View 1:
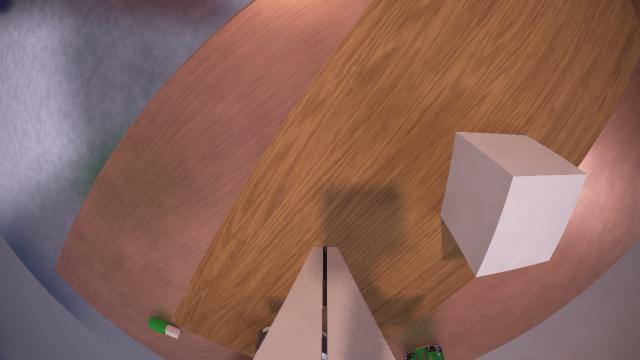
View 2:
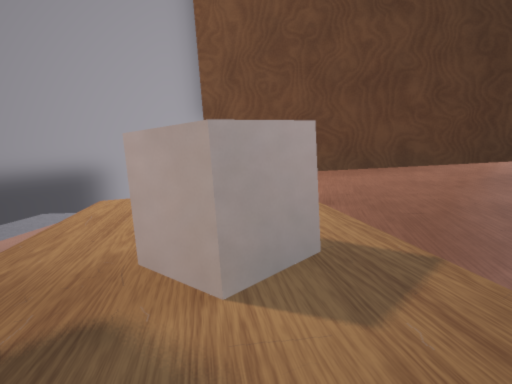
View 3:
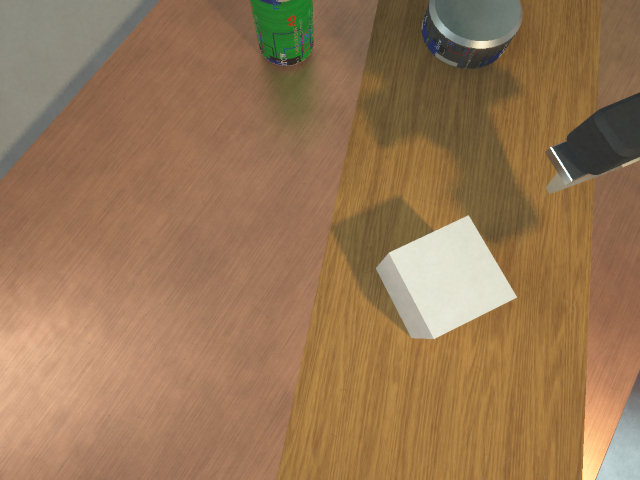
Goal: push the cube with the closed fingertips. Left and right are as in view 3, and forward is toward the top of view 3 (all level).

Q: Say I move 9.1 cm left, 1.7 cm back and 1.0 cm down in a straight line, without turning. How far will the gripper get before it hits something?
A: All the way
